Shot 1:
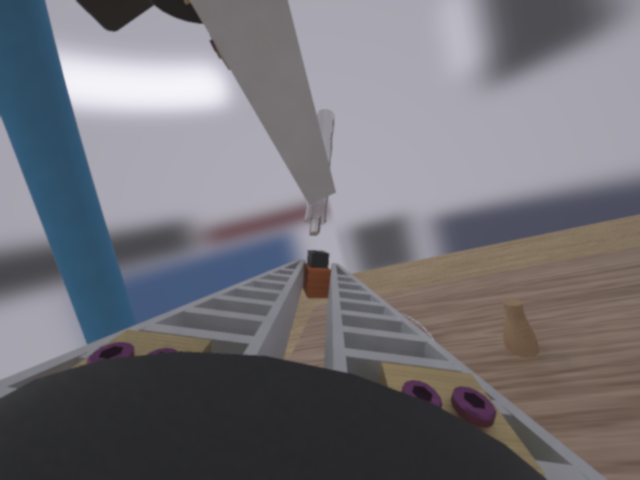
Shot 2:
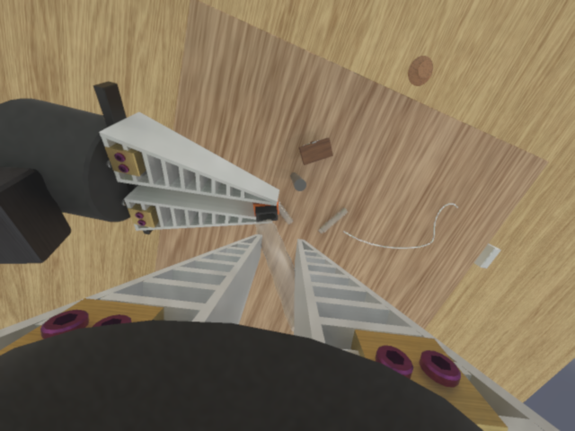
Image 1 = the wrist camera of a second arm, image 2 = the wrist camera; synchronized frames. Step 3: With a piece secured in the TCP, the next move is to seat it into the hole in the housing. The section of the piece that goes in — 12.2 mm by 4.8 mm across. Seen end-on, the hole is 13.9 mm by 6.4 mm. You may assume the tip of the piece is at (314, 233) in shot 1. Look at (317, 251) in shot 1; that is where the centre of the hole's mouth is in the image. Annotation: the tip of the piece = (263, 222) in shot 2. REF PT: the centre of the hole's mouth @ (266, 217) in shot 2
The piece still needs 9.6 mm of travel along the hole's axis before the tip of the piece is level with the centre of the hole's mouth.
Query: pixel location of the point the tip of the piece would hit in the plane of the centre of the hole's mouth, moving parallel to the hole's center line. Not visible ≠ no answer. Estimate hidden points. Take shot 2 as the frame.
(263, 214)
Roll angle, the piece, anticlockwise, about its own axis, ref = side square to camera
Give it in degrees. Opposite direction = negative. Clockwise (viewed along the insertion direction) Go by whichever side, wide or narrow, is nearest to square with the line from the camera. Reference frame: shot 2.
-10
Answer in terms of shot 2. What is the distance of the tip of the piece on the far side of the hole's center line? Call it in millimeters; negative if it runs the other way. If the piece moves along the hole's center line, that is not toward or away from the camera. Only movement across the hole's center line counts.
-3
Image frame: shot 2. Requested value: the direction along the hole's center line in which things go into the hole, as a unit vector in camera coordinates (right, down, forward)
[-0.13, -0.66, 0.74]
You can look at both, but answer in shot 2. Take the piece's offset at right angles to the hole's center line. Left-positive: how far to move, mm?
-3 mm
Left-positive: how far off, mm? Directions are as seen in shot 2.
3 mm
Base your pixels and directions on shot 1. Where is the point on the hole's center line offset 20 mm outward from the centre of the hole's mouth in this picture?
(320, 215)
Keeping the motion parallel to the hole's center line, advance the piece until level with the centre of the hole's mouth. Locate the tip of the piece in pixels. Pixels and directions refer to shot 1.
(313, 251)
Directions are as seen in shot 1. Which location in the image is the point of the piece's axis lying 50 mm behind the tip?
(321, 151)
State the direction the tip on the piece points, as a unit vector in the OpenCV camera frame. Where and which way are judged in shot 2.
[-0.35, -0.67, 0.66]
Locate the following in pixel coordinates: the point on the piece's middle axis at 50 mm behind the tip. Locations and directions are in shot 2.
(287, 283)
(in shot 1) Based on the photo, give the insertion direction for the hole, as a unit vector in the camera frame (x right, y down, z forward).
[-0.07, 1.00, 0.03]
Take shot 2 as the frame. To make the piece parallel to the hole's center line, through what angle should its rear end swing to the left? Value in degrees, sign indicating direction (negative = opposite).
13
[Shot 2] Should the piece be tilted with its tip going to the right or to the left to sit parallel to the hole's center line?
right
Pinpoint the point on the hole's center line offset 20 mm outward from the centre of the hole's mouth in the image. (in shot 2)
(268, 236)
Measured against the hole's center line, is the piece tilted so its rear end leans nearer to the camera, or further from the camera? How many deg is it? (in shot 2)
further, 4°
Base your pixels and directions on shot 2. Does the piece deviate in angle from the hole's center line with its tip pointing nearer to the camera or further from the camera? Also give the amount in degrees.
nearer, 4°
